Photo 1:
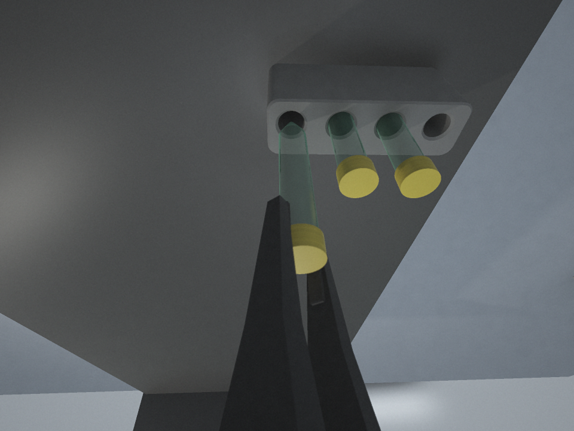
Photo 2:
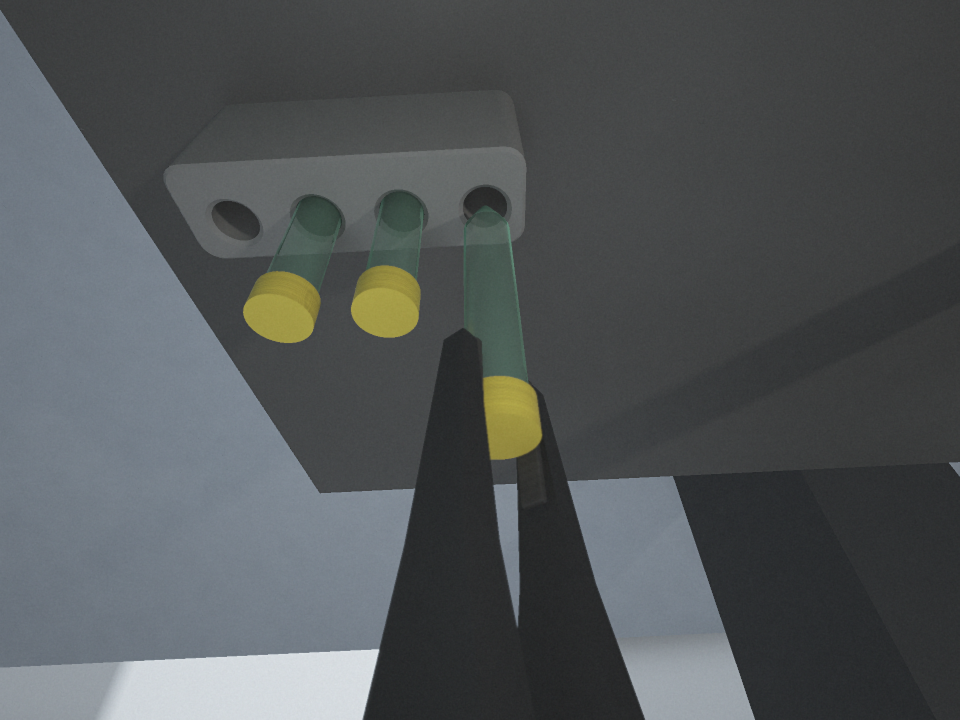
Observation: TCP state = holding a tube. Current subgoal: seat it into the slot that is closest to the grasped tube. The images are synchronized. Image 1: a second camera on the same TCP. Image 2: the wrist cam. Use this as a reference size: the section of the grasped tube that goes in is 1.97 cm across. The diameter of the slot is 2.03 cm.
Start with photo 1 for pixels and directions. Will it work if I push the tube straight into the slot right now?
Yes. It's lined up and straight, so guide it straight in.
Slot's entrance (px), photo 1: [291, 124]
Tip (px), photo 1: [291, 124]
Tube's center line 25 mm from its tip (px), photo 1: [292, 143]
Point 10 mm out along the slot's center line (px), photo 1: [292, 132]
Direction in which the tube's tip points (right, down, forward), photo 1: [-0.04, -0.74, 0.67]
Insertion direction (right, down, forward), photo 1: [-0.04, -0.74, 0.67]
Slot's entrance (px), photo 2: [485, 210]
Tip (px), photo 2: [485, 210]
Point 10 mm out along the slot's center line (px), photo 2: [485, 222]
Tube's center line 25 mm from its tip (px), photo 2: [487, 242]
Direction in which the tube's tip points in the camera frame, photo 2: [-0.03, -0.74, 0.67]
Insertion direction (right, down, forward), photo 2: [-0.04, -0.74, 0.67]
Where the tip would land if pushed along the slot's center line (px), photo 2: [485, 210]
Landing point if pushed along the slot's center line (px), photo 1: [291, 124]
